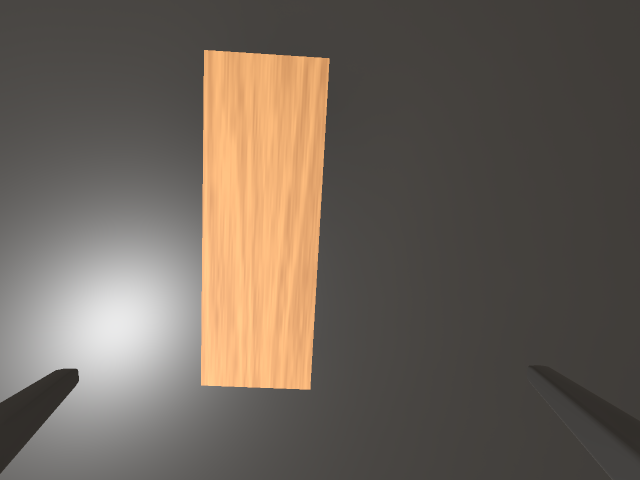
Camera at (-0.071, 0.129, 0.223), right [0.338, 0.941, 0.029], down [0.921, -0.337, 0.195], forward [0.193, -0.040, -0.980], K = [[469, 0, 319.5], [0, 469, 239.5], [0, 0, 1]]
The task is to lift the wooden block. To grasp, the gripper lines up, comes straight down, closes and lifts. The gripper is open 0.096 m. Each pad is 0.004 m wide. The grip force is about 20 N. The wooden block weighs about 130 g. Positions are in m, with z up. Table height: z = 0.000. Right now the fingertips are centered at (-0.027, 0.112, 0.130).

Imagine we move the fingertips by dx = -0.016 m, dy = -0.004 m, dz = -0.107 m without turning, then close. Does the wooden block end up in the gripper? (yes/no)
yes

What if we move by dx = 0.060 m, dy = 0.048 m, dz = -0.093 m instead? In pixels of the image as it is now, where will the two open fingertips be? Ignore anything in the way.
(347, 356) and (569, 355)
